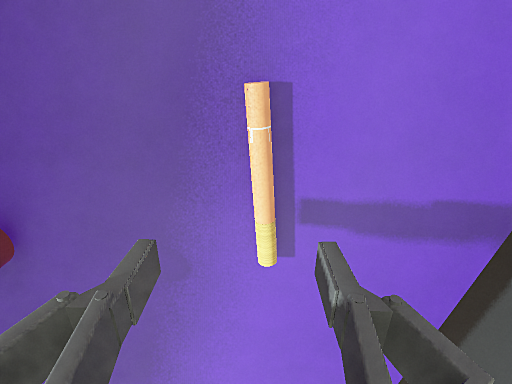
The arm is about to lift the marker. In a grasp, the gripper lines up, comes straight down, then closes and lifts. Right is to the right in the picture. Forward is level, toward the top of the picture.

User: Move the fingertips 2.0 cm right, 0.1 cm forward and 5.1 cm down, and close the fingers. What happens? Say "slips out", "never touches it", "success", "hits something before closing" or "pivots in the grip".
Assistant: never touches it
